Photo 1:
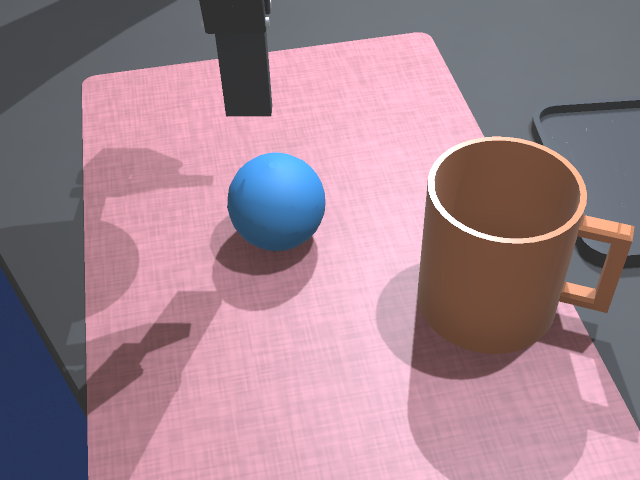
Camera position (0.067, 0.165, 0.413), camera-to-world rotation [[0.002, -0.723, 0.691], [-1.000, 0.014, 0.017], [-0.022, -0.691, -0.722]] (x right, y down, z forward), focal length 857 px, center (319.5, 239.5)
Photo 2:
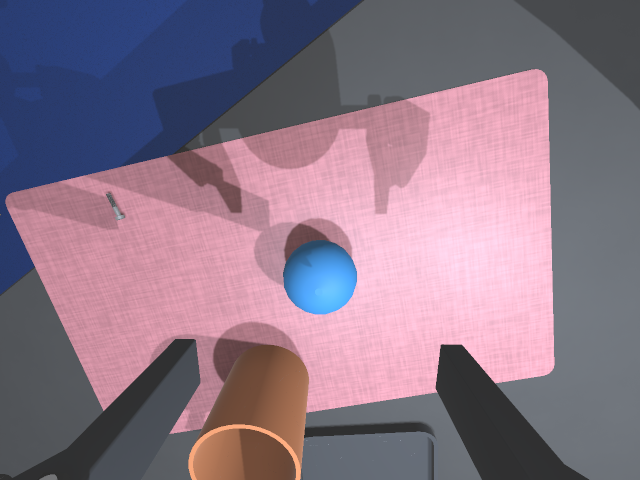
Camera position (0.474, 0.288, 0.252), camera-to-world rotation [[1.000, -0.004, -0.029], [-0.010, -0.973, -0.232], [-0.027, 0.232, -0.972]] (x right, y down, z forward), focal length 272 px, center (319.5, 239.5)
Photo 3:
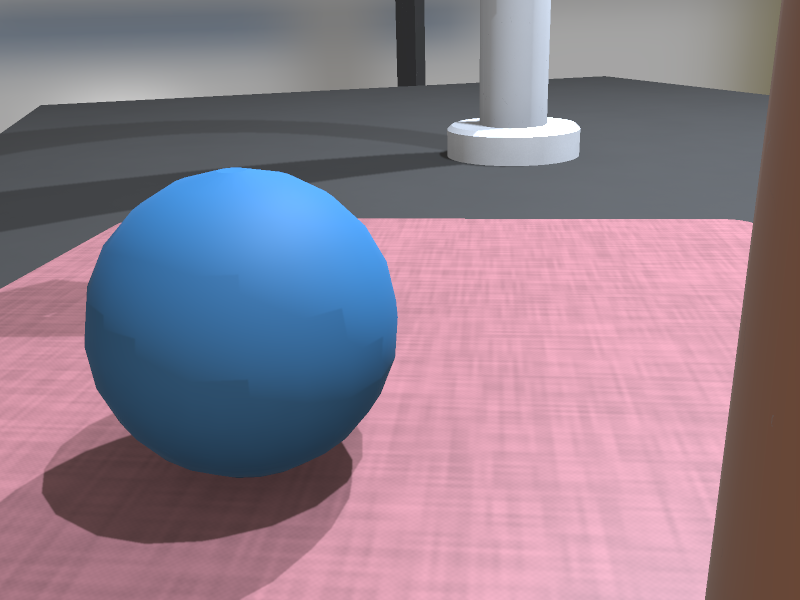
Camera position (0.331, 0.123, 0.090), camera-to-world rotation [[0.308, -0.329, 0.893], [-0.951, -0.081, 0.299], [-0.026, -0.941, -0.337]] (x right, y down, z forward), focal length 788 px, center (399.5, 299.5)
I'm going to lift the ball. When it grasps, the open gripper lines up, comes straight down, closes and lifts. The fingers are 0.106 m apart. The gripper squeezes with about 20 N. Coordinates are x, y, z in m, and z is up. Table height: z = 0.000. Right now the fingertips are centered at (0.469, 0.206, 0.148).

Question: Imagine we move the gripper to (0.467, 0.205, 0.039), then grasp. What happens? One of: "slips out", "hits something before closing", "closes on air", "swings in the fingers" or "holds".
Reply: holds

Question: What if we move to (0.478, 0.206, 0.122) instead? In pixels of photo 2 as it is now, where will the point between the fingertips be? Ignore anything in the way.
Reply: (335, 331)

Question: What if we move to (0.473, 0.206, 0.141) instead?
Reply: (325, 354)
